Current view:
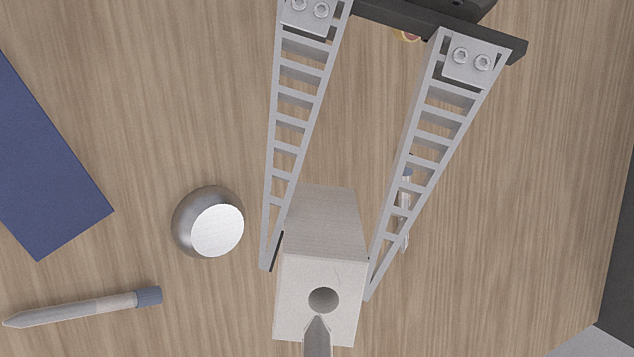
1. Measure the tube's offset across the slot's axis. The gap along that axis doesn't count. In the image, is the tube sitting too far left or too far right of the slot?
Left

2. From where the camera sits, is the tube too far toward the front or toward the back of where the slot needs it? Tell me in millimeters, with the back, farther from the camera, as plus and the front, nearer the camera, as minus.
-1.5 mm

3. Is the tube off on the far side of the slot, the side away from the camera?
No

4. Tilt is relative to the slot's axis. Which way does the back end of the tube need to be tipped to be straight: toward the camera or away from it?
The back end needs to be tipped toward the camera.
